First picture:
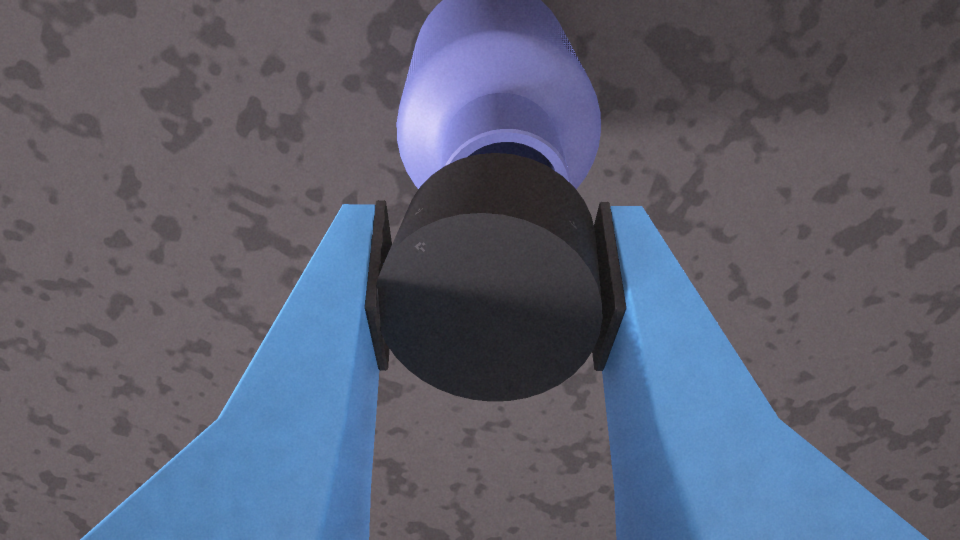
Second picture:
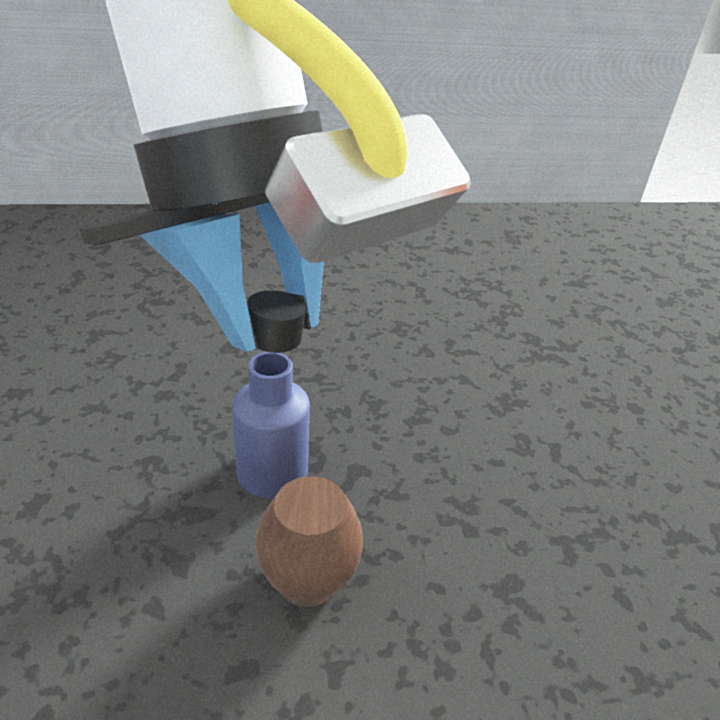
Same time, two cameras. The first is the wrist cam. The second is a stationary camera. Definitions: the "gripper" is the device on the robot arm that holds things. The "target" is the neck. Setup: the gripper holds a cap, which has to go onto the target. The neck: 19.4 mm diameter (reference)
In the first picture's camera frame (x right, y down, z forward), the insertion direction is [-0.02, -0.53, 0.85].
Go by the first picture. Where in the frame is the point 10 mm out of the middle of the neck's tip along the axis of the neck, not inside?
(509, 226)
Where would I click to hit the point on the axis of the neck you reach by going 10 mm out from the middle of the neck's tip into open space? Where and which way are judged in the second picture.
(270, 346)
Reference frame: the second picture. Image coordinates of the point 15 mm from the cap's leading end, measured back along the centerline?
(276, 307)
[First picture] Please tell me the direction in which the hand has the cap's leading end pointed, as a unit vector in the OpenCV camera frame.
[0.10, -0.52, 0.85]
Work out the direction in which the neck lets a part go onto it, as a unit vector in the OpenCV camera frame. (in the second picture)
[-0.07, 0.78, 0.62]
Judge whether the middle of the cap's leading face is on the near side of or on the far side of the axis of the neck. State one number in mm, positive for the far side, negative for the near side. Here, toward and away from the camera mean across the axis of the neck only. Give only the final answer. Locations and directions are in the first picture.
-0.2
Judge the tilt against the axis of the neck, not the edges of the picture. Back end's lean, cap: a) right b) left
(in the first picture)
b
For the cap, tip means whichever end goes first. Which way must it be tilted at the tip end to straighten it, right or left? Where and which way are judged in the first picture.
left
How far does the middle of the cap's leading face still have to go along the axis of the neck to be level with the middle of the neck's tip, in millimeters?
14.5 mm
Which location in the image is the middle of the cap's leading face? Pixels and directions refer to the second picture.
(273, 337)
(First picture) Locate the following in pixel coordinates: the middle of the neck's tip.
(505, 193)
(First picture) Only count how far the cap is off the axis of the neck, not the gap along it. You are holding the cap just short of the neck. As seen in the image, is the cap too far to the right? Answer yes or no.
No
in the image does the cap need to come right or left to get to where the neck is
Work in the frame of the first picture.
right
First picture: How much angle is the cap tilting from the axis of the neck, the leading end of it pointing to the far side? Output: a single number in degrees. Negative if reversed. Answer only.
1
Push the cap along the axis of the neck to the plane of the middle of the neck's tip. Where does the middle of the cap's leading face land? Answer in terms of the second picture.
(273, 363)
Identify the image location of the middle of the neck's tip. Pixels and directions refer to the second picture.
(270, 364)
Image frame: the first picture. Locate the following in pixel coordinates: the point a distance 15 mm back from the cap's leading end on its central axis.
(487, 309)
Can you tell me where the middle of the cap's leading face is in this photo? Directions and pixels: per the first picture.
(498, 242)
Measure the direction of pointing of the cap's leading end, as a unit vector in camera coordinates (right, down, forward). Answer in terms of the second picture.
[-0.16, 0.82, 0.56]
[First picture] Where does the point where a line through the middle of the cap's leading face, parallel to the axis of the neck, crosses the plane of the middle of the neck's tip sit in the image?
(494, 193)
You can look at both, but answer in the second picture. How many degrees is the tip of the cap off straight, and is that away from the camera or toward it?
3°, toward the camera
